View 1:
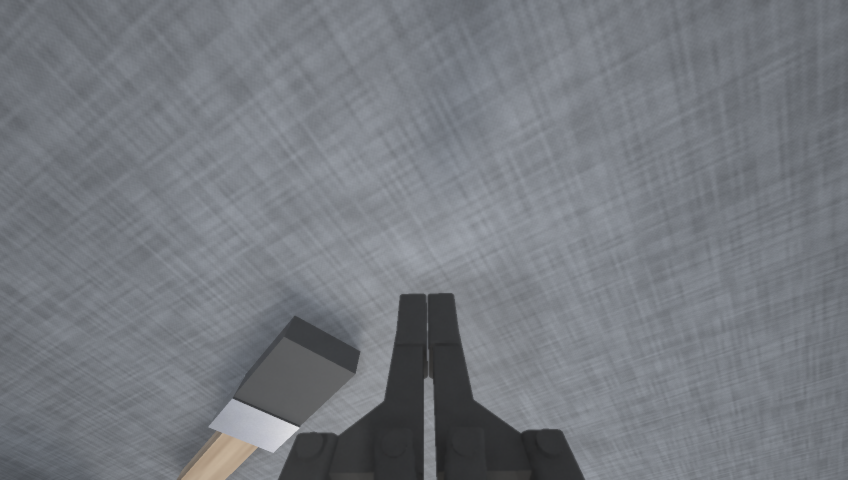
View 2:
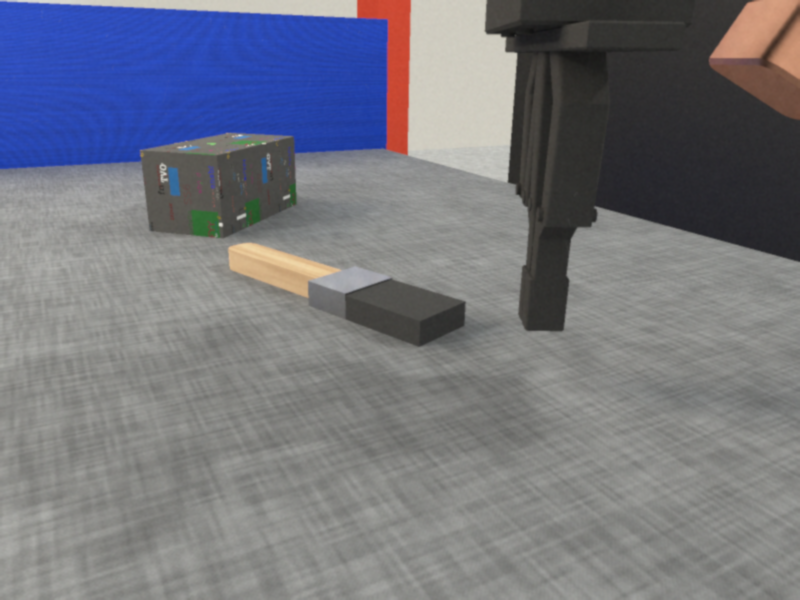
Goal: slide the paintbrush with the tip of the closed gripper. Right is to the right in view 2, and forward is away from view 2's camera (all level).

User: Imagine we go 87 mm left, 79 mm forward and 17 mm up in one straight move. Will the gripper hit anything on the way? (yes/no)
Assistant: no
